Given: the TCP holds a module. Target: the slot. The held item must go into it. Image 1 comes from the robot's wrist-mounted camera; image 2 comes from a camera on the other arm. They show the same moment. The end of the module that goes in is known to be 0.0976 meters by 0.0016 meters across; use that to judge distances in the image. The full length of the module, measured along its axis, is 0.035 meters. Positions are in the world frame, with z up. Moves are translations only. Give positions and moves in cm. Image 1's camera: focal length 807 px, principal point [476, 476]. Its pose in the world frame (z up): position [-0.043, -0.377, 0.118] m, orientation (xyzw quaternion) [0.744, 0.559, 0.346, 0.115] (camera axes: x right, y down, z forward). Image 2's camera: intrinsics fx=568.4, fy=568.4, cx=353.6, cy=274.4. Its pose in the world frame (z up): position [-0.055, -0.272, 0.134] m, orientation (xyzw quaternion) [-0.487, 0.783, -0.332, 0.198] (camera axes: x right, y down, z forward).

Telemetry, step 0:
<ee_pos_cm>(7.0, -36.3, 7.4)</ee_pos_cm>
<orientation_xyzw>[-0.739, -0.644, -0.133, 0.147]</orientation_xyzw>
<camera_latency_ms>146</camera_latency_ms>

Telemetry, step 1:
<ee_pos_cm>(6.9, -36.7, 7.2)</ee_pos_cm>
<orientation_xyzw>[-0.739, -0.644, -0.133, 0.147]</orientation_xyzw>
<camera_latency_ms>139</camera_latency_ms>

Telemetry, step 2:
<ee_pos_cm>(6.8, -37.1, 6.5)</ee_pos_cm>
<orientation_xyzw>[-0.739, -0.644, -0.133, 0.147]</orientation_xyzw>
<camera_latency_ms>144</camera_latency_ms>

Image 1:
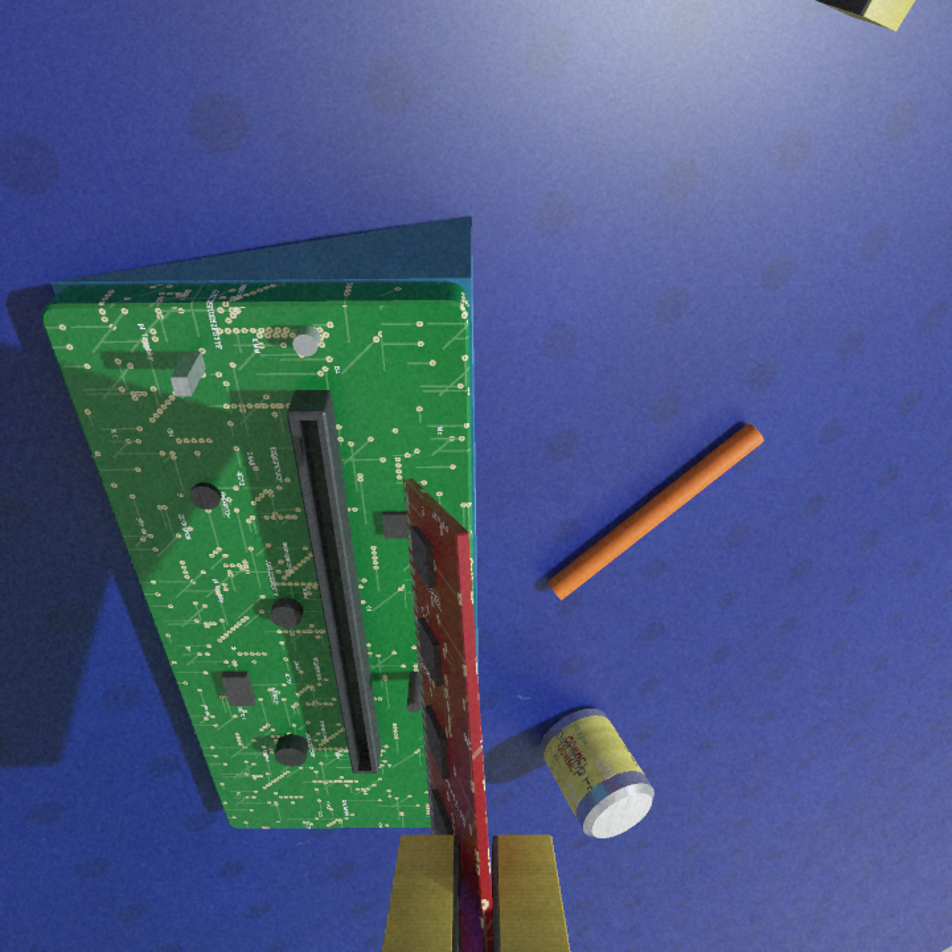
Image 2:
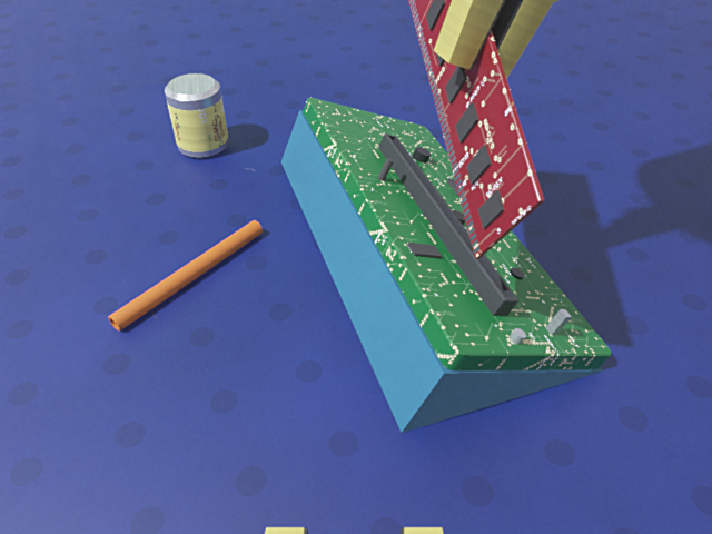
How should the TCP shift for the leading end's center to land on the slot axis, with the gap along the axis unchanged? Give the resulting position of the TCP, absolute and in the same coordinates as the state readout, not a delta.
(6.7, -38.9, 5.8)
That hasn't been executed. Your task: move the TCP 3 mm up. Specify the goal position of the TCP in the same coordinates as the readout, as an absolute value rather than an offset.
(6.8, -37.1, 6.8)
